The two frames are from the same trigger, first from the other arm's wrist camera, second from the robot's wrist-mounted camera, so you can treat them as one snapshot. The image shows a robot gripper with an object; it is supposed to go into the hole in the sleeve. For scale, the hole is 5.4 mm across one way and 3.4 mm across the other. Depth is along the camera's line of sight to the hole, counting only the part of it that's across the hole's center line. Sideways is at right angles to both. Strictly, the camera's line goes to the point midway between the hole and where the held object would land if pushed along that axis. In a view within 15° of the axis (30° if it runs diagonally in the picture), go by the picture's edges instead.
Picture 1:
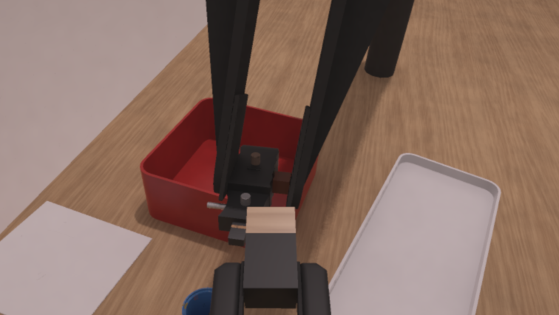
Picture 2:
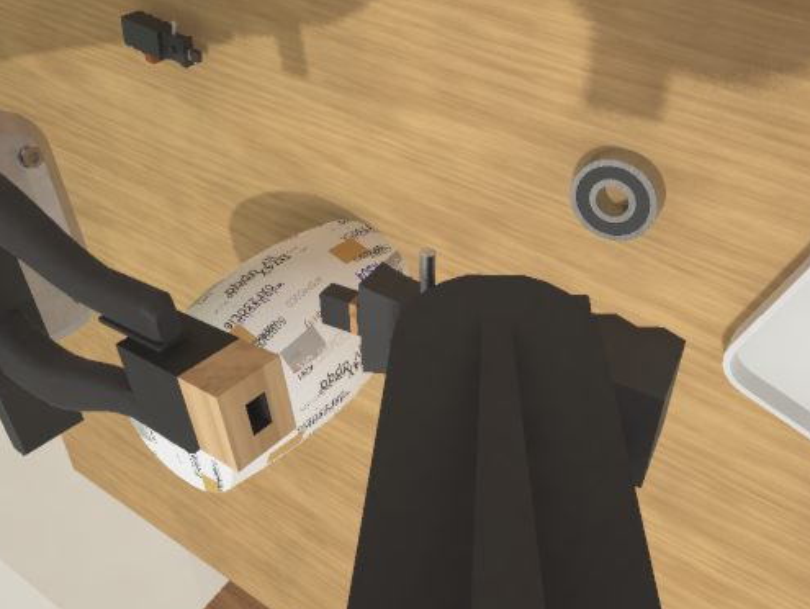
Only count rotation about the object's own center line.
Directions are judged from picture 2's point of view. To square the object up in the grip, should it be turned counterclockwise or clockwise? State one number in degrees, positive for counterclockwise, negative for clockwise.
6
